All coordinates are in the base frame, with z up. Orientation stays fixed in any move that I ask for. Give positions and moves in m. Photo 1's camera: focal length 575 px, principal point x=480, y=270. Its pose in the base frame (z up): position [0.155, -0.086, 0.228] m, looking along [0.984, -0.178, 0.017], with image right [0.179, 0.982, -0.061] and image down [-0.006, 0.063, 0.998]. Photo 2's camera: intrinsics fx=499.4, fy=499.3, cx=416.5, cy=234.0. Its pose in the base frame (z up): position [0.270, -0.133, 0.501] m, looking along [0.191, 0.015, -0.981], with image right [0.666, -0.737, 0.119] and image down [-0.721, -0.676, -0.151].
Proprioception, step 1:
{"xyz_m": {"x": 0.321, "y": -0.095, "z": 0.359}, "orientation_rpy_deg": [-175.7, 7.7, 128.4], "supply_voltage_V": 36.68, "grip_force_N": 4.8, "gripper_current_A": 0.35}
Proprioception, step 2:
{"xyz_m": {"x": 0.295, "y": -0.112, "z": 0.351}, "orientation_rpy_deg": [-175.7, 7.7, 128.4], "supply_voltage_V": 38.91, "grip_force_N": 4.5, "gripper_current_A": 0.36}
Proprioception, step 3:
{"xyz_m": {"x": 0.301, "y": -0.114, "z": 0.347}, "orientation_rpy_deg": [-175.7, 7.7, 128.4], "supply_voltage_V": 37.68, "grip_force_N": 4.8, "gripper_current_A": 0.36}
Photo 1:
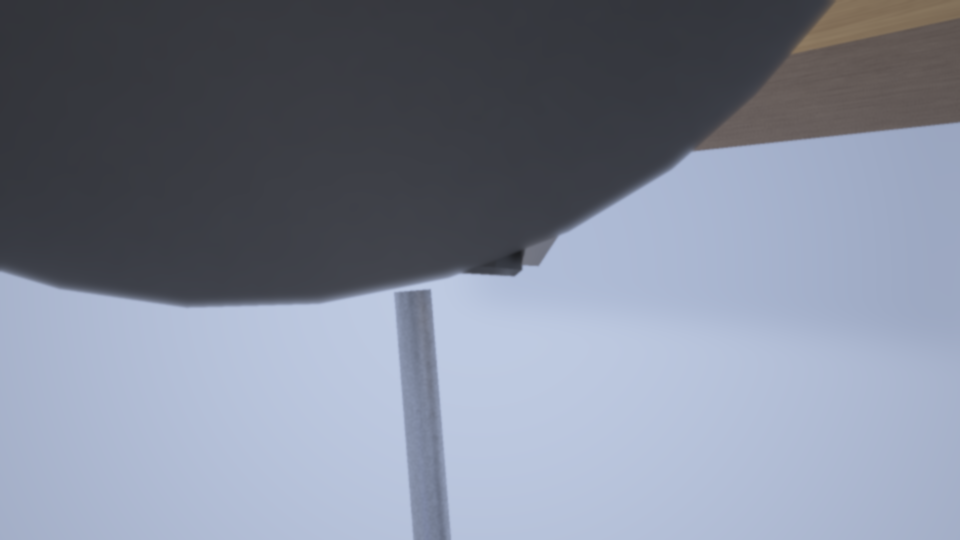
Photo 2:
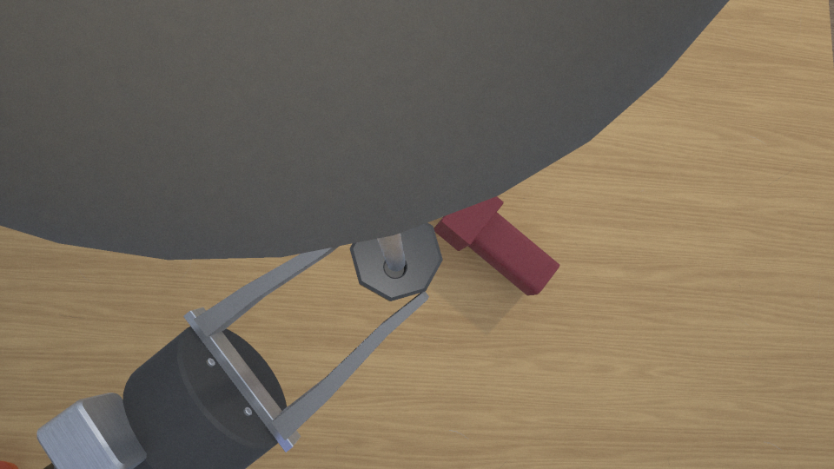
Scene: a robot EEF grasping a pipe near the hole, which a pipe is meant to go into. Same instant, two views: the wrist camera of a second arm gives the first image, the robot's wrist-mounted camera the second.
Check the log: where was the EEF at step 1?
{"x": 0.321, "y": -0.095, "z": 0.359}
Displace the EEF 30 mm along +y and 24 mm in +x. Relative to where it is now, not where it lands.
{"x": 0.024, "y": 0.030, "z": 0.000}
